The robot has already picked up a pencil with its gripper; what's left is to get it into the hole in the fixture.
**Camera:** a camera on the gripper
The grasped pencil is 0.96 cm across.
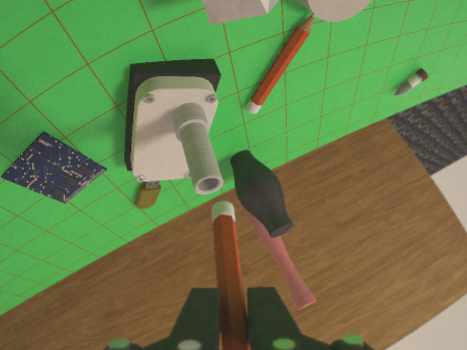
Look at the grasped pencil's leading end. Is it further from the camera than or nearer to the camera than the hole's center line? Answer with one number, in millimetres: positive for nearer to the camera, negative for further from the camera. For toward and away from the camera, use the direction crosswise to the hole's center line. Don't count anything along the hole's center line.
4.4

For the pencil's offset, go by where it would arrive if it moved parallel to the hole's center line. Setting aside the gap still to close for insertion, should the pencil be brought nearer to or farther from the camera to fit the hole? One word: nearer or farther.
farther

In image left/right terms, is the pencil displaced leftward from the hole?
No

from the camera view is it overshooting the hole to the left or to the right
to the right

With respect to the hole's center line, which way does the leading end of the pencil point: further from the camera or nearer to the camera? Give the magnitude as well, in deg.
18° further

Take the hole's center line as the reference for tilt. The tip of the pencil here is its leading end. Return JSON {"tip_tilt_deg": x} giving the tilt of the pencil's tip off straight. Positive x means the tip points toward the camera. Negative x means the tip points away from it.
{"tip_tilt_deg": -18}
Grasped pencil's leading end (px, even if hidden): (222, 207)
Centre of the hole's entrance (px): (208, 185)
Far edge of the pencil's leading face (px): (223, 213)
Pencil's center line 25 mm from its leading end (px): (226, 252)
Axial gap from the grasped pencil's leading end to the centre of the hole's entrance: 16.0 mm
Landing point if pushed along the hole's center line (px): (213, 178)
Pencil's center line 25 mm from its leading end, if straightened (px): (238, 259)
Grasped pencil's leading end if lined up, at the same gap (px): (217, 214)
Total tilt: 20°
